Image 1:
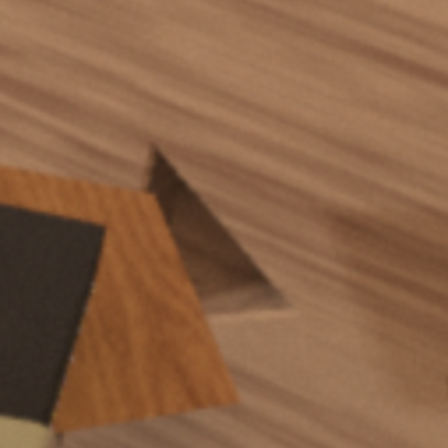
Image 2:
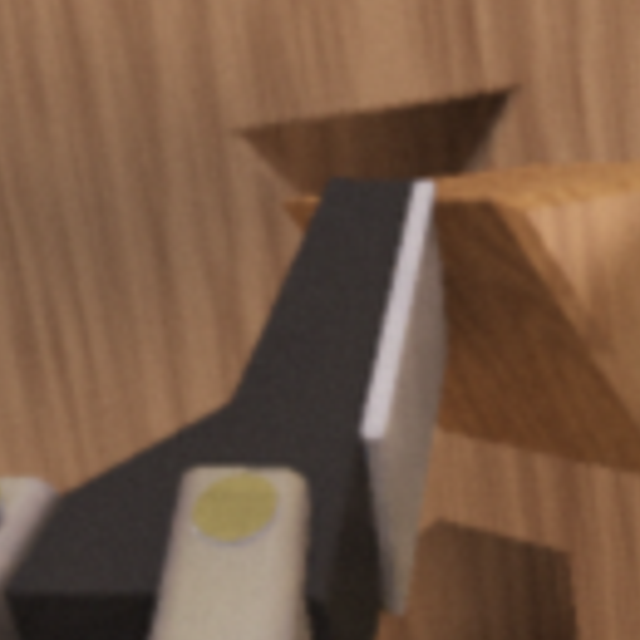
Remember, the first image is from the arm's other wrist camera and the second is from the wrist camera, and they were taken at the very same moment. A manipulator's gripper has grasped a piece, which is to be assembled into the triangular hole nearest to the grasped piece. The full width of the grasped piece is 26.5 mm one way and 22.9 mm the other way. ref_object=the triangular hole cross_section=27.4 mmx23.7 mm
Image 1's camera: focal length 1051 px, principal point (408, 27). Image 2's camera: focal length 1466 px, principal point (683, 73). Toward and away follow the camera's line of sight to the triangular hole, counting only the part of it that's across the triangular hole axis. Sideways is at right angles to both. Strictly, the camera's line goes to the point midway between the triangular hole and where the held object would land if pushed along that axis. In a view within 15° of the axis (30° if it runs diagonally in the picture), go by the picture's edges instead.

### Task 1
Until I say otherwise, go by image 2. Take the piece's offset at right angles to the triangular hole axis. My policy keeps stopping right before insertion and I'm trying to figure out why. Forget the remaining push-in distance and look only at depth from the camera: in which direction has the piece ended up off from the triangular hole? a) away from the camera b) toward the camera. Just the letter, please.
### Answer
a
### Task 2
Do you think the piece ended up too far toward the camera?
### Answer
No
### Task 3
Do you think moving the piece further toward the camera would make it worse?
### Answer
No
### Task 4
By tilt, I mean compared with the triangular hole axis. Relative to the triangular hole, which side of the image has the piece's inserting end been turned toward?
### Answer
Left
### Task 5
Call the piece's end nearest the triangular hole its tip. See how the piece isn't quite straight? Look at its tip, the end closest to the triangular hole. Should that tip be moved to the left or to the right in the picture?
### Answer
Right
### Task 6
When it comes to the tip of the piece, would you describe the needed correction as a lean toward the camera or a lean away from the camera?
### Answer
Toward
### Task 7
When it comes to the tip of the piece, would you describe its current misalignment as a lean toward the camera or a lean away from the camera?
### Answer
Away
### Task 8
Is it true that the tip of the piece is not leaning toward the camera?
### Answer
Yes
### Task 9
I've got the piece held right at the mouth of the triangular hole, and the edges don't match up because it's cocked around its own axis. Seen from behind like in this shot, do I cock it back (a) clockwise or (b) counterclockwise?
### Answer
b
